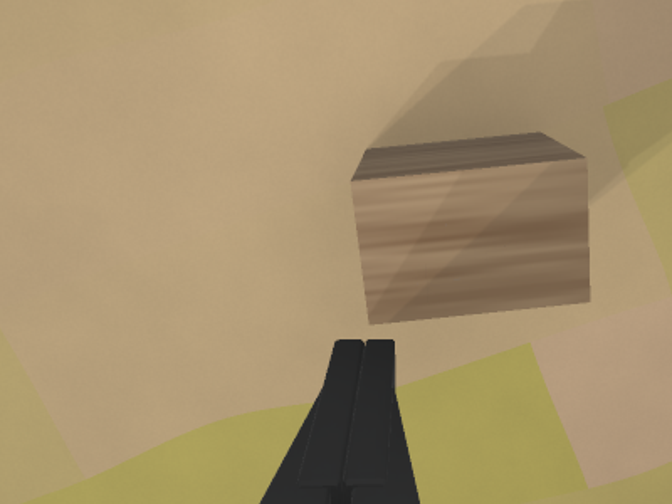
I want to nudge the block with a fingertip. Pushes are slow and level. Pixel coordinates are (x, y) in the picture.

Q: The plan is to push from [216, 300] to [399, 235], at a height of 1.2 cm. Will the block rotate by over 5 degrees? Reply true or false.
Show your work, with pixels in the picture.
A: In the picture, it goes mostly right.
The center of mass is at [465, 216]. Projected to the push's height, it's at [463, 211].
The push's line passes through the center of mass.
Pushing right, through the center of mass, slides it with almost no turn.
Answer: false
